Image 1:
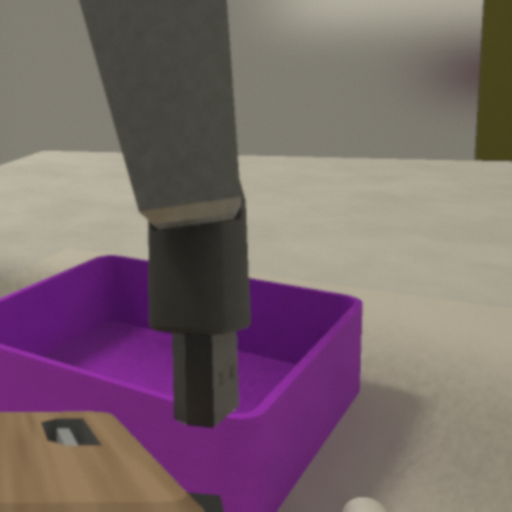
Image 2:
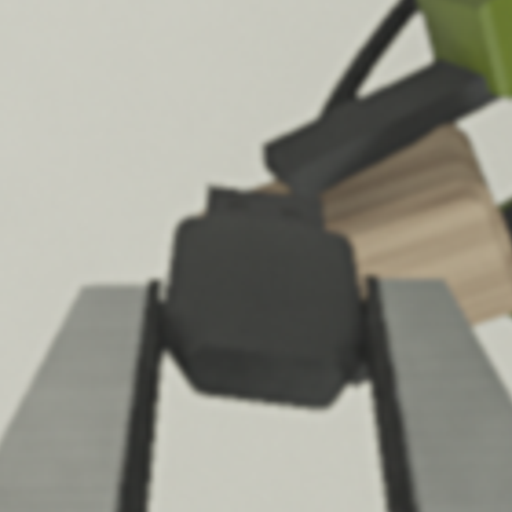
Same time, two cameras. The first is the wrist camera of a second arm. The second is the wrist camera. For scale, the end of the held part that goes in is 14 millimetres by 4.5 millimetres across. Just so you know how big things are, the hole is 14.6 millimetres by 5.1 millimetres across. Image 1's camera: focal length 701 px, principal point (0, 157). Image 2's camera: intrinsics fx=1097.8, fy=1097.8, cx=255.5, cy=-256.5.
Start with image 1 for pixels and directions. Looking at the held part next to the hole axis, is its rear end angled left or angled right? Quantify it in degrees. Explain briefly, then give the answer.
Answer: Tip at (206, 415)
10 mm back along its center line: (203, 319)
If it were straight, that would be at (200, 319)
The difference has a component of 2.6 px right
At about 9.49 px/mm, that's 2.6 / 9.49 = 0.3 mm
Its rear end leans asin(0.3 / 10) = 2° that way, so its tip points left
=> Right, 2 degrees
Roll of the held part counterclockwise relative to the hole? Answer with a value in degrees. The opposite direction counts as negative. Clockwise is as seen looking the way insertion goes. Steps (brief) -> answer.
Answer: Across its tip, its midline runs from (184, 413) to (227, 418)
Matched to the hole, that would run from (184, 415) to (227, 416)
So it's rolled about 28° clockwise
=> -28
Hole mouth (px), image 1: (67, 430)
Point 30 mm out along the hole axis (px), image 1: (62, 153)
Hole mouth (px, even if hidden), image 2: (301, 304)
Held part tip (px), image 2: (262, 207)
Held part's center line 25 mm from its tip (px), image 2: (264, 345)
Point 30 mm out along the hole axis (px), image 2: (315, 506)
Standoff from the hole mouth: 1.5 mm
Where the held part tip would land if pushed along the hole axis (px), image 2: (262, 200)
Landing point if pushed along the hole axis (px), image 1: (206, 430)
